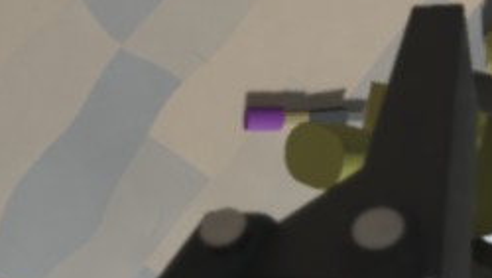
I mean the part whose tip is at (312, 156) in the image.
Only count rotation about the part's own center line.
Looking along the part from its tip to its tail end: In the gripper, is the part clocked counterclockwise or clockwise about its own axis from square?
Counterclockwise

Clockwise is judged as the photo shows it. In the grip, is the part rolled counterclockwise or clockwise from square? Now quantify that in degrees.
6 degrees counterclockwise

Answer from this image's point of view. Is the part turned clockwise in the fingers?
No
